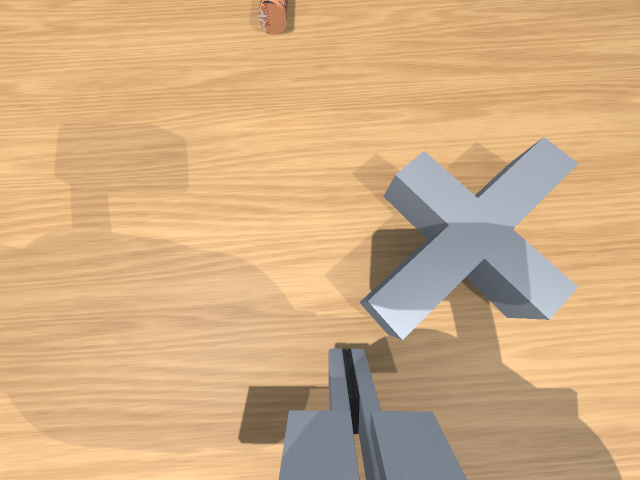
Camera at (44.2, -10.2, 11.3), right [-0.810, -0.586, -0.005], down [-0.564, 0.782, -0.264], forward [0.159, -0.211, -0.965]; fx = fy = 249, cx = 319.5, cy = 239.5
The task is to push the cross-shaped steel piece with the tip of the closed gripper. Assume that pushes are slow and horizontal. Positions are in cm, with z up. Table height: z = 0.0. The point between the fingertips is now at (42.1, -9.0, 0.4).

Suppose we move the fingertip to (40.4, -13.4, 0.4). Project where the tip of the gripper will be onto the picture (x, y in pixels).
(438, 298)

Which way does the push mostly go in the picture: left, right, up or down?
right

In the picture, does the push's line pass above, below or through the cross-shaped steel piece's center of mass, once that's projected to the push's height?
Below it

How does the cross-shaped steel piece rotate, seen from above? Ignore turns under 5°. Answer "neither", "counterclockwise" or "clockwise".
counterclockwise
